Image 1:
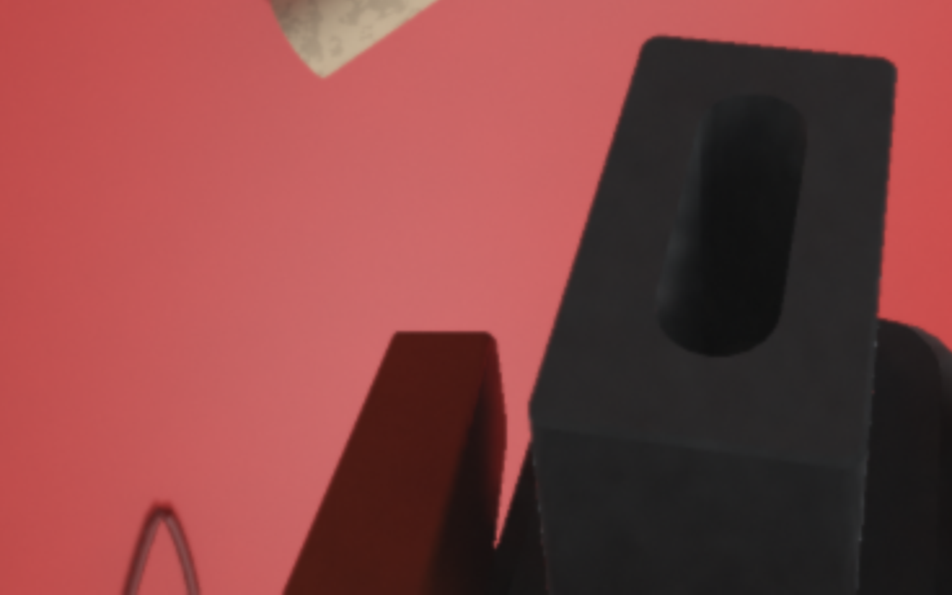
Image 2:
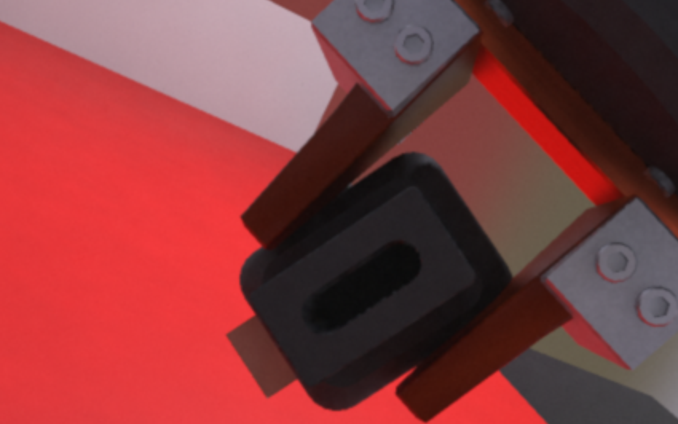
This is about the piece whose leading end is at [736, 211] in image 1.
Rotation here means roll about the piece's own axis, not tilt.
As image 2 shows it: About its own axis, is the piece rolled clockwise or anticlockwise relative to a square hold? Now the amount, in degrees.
clockwise, 8.6°
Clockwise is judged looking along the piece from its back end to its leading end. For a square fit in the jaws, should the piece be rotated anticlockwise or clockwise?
clockwise
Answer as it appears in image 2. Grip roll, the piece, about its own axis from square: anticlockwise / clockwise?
clockwise
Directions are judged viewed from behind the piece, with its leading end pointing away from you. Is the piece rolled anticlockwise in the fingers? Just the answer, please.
yes
